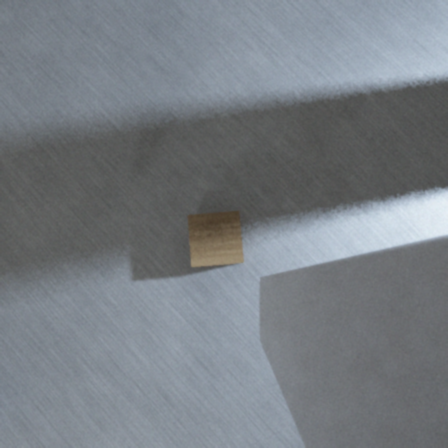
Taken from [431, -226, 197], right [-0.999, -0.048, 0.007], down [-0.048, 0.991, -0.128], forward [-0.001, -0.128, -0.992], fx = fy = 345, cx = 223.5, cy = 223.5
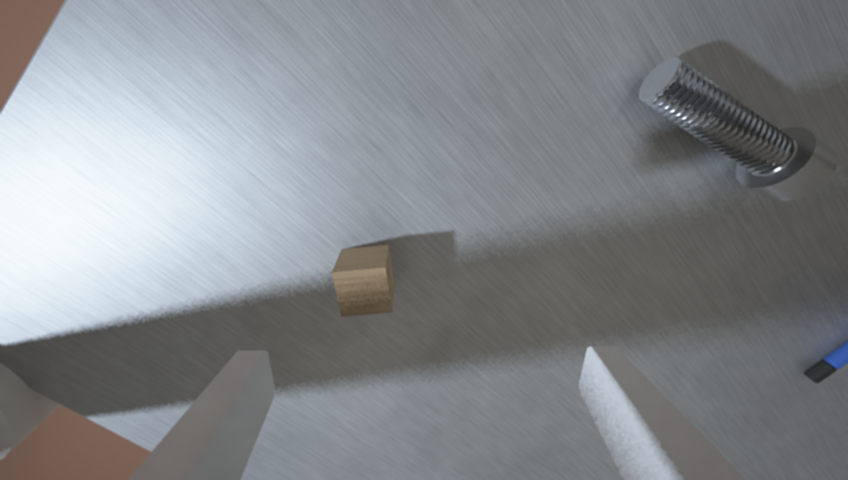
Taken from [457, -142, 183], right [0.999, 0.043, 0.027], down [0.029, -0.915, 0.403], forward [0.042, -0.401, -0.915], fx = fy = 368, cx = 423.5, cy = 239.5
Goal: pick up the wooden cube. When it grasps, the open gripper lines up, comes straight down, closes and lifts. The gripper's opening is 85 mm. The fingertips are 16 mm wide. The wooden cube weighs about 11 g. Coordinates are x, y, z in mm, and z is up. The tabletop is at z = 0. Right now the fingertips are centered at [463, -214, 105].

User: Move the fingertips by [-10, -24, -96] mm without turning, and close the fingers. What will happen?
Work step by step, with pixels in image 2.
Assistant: Open fingertips: [321, 273] and [480, 272]
Their height above the table: 9 mm
Way in: clear.
The fingers overlap it by 17 mm from their tips.
Width at the pads: 25 mm
Once gripped, the pads press on it head-on.
Weight: about 11 g
Center of mass: [365, 279], 2 mm horizontally from the middle of where it's gripped
The pads can hold that.
Answer: It's held firmly, and lifts cleanly.

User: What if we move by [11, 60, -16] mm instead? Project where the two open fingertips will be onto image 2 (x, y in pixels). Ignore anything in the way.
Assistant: [309, 133] and [652, 134]

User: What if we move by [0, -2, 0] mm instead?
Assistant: [272, 376] and [581, 371]

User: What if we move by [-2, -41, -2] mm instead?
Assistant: [283, 465] and [548, 459]

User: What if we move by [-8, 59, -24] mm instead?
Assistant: [245, 132] and [563, 133]
